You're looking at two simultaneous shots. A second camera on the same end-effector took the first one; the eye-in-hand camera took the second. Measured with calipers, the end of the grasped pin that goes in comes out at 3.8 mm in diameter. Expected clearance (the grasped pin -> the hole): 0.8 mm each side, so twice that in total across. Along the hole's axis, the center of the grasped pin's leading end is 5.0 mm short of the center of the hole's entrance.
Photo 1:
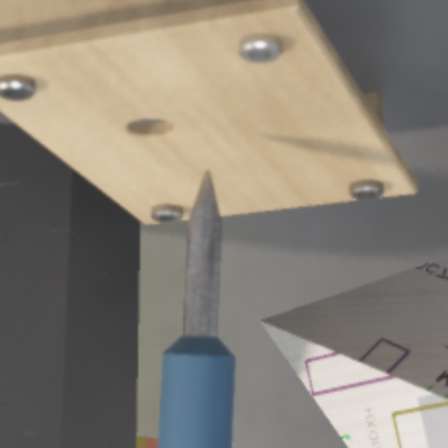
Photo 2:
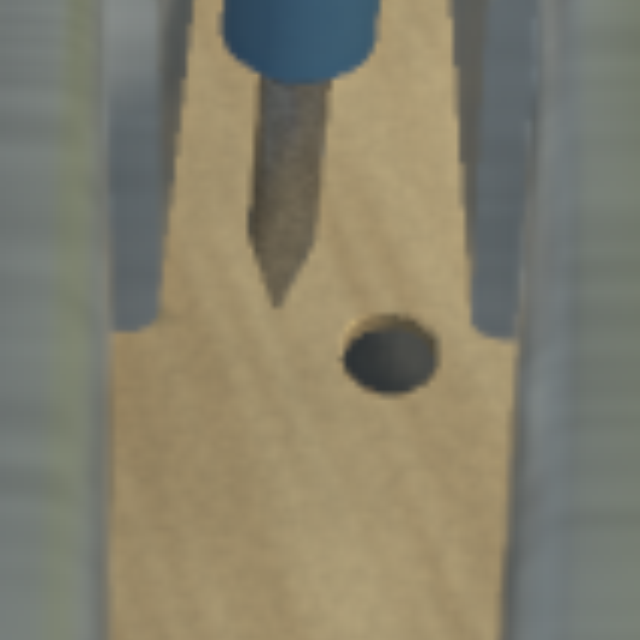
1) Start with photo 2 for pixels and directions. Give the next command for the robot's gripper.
Tilt the grasped pin's rear end 3° left and 13° towards the camera, pivoting on its tip. Shift the grasped pin 6.4 mm right. Then push it straight in.
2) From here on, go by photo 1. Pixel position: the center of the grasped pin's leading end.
(207, 170)
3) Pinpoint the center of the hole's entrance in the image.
(151, 128)
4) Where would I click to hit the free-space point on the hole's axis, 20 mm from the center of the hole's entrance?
(148, 301)
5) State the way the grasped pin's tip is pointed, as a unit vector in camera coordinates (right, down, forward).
[0.05, -0.98, 0.19]
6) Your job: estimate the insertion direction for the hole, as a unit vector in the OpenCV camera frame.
[0.01, -0.91, 0.41]
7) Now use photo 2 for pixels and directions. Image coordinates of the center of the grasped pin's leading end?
(276, 304)
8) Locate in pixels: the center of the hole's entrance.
(389, 351)
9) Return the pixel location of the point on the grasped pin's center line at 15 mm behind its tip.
(292, 106)
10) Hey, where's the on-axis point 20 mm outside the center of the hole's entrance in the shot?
(402, 159)
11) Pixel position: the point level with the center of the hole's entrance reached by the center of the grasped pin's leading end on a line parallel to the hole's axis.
(276, 349)
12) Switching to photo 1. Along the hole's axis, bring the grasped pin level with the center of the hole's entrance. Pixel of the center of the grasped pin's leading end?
(207, 129)
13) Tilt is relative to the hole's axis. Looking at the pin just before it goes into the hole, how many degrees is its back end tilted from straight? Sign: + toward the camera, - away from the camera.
-13°
